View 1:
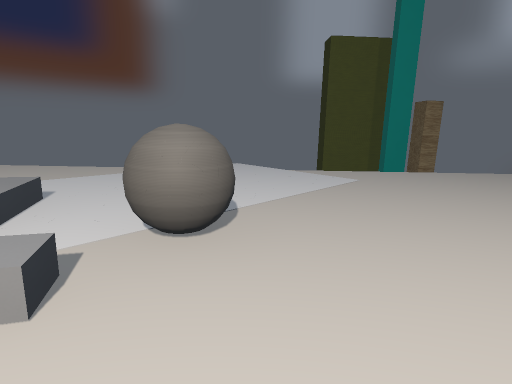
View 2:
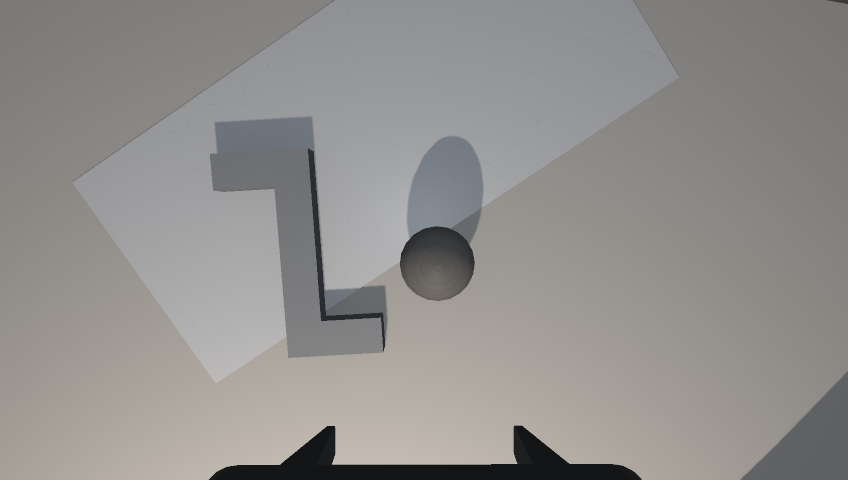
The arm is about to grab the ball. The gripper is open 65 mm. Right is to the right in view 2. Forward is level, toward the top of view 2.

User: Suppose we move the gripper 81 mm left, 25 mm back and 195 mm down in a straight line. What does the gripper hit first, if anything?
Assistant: The Z-shaped block
